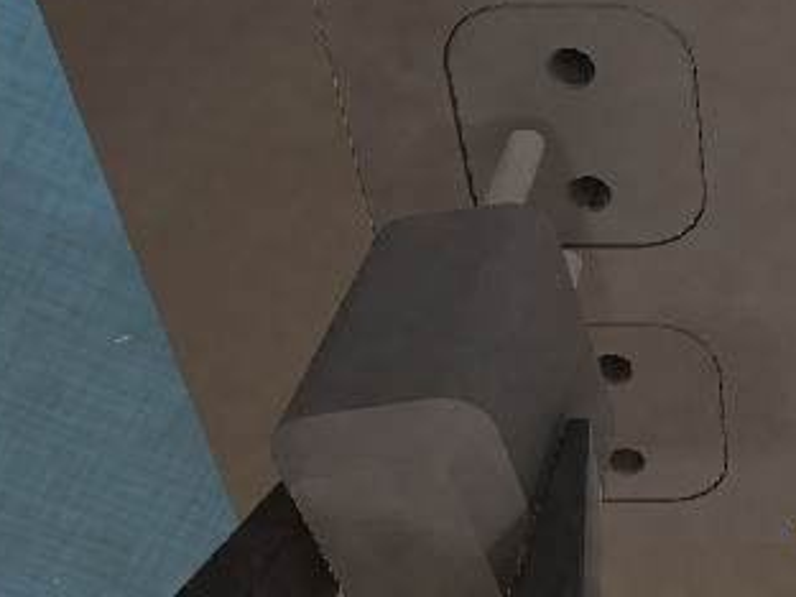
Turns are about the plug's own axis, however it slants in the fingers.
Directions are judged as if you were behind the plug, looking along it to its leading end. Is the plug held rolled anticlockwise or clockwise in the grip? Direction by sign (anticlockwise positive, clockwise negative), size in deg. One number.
7
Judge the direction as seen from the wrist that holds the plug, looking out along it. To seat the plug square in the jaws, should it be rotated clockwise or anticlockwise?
Clockwise
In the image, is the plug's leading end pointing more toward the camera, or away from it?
Away
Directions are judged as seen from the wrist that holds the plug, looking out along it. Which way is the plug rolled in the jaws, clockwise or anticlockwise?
Anticlockwise
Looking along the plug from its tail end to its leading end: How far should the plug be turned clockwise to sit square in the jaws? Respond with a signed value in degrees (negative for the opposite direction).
7
